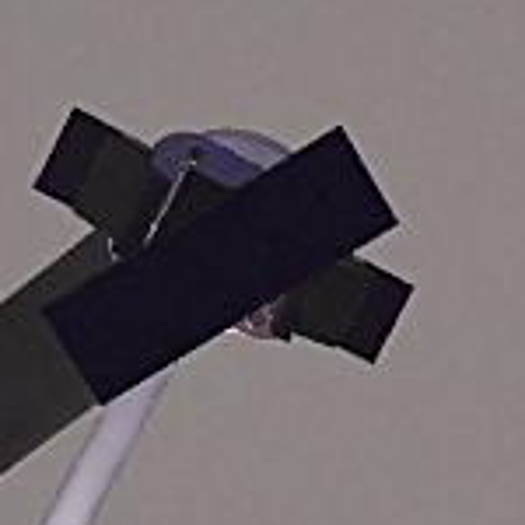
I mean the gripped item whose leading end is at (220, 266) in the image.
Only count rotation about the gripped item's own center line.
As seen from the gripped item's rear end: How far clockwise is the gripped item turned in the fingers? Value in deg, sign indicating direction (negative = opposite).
-30.8

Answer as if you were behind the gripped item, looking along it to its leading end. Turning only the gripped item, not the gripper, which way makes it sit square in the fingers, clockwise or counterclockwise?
Clockwise

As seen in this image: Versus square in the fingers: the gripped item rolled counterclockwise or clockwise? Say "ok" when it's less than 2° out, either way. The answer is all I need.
Clockwise
